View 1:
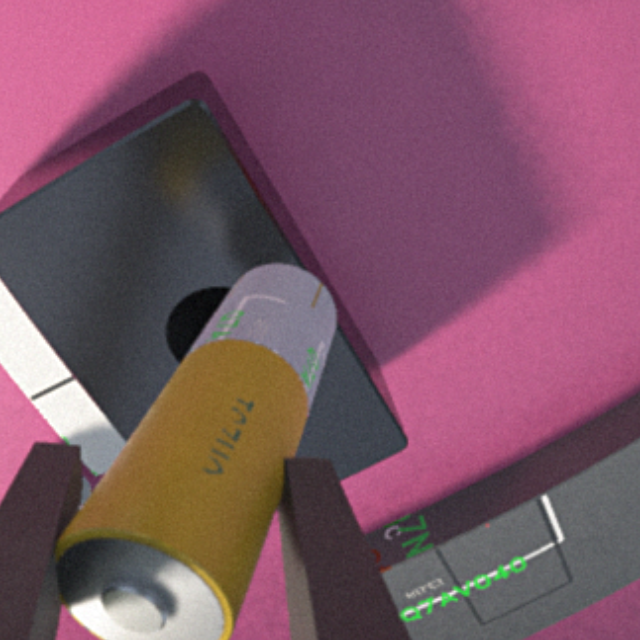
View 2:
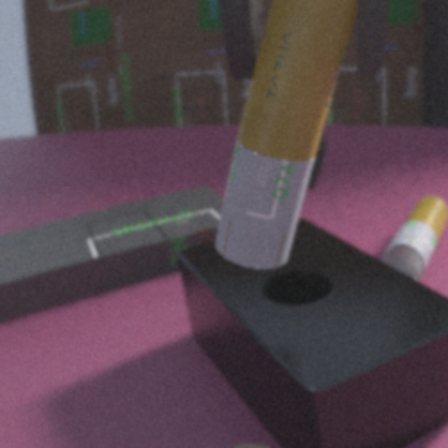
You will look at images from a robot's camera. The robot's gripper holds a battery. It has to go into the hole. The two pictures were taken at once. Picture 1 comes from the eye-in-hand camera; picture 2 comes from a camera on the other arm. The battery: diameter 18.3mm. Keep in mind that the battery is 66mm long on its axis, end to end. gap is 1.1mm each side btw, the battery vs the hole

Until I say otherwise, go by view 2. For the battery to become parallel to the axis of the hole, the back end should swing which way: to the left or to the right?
left
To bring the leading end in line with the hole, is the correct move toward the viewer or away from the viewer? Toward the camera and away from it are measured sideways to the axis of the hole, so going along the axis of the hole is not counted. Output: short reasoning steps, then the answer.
View 2: leading end at x=251, y=251, hole at x=297, y=287
View 1: leading end at x=281, y=314, hole at x=218, y=333
Let g be the gap along the axis, d the offset away from view 2's camera, and s the offset to the right in view 2
s ≈ -11.4 mm
In view 2 it looks 9.7 mm out along the axis: 0.88 g + 0.47 d + 0.02 s = 9.7
In view 1 it looks -3.0 mm out along the axis: 0.48 g + 0.87 d + 0.06 s = -3.0
Solving: g = 18.0 mm, d = -12.6 mm
Final answer: away
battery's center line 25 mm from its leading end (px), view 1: x=244, y=391
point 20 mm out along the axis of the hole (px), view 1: x=219, y=389
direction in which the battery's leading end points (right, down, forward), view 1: [0.24, -0.26, 0.94]
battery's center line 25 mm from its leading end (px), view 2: x=273, y=156
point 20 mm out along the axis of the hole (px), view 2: x=293, y=222
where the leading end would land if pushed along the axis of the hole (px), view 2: x=258, y=313
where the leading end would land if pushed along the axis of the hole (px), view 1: x=273, y=270
